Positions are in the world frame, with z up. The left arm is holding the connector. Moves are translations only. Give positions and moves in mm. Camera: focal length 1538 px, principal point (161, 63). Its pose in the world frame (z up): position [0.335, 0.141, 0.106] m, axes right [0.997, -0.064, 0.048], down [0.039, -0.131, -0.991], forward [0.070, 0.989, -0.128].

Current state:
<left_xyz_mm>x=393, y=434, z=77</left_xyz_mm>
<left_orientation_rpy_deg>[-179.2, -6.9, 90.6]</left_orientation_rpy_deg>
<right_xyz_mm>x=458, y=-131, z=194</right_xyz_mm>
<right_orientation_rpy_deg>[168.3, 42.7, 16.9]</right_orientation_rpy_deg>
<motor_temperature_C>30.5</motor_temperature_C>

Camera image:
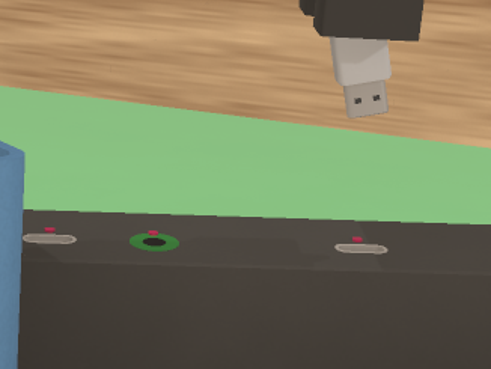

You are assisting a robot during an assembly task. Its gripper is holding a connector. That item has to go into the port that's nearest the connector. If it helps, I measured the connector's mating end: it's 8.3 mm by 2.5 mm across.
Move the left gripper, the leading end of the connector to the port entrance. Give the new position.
x=393, y=431, z=51
